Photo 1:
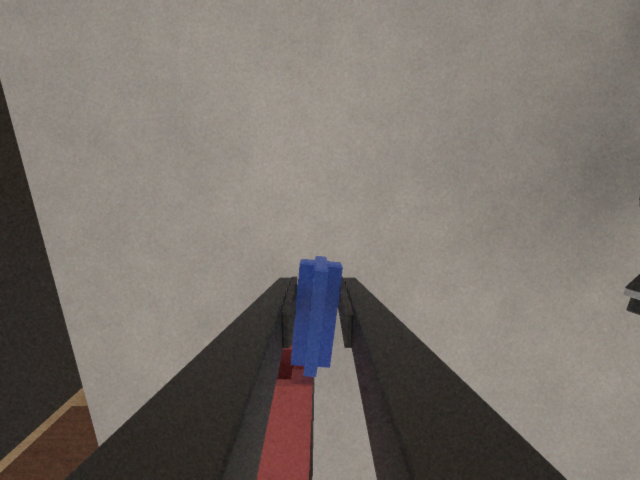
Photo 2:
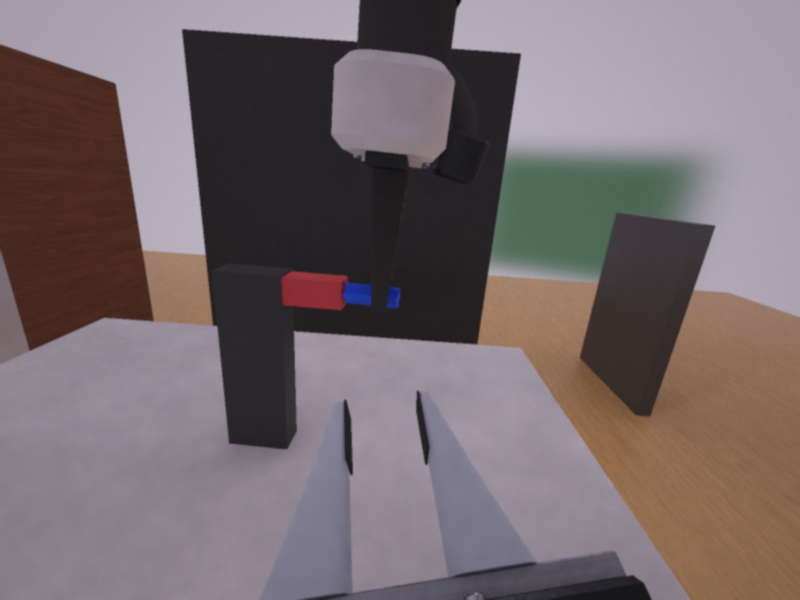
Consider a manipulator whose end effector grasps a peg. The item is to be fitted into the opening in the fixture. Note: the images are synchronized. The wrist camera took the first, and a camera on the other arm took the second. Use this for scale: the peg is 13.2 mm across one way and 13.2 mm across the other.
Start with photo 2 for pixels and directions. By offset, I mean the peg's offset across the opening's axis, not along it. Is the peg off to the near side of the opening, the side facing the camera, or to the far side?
near
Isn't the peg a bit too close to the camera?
Yes
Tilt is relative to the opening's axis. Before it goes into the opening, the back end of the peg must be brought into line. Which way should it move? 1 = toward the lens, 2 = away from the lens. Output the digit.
2
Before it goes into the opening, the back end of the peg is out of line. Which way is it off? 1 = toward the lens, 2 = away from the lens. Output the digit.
1
